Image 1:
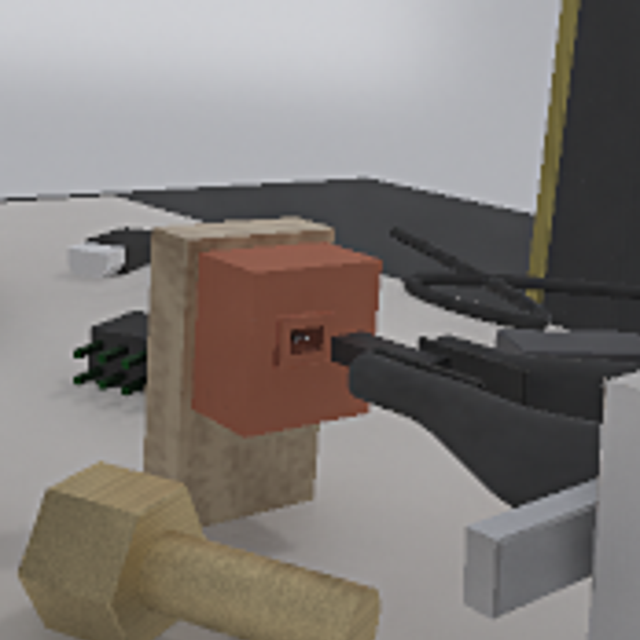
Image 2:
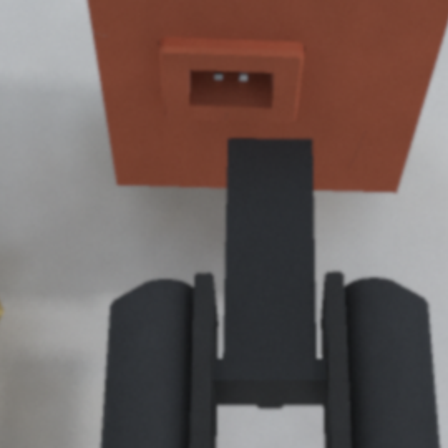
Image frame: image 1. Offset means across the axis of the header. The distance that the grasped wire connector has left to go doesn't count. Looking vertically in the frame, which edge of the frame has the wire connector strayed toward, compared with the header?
The top edge
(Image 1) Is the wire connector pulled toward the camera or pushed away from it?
pushed
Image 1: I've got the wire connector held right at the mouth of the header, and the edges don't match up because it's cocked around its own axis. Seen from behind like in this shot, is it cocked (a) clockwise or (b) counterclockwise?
b
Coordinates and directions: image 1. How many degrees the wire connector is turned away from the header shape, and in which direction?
3.1° counterclockwise
